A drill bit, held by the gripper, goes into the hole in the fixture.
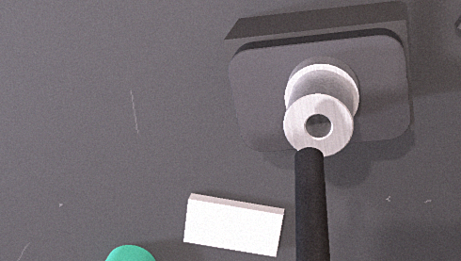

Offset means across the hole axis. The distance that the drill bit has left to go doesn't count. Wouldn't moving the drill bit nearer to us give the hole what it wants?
No
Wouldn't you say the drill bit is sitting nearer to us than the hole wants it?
Yes
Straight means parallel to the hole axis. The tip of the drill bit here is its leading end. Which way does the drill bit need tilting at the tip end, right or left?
Right
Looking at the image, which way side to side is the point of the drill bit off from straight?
Left
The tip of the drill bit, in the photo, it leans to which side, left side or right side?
left
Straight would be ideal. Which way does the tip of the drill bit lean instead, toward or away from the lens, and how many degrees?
Toward the lens, 20°
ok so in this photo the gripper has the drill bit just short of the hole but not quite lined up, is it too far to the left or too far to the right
too far to the left
